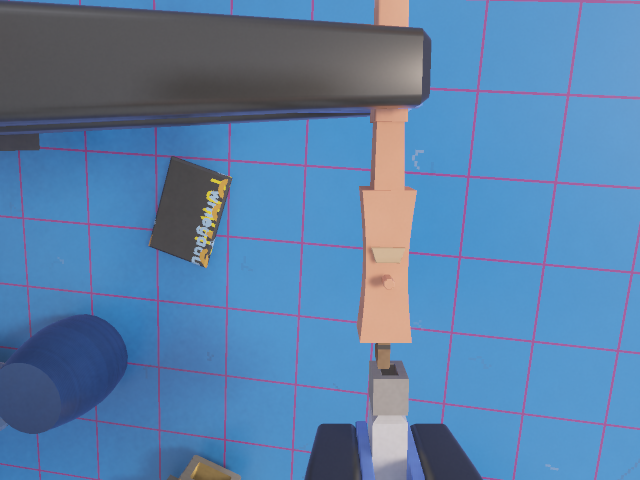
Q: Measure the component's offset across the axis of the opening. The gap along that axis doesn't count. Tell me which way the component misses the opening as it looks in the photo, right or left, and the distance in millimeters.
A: Left, 0.9 millimeters
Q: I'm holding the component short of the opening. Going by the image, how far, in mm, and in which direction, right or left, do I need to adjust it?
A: 0.9 mm, right
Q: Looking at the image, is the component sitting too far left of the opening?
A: Yes
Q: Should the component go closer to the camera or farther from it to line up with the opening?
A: Farther
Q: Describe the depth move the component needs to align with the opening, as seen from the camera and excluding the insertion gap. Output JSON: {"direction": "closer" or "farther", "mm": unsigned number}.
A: {"direction": "farther", "mm": 2.2}
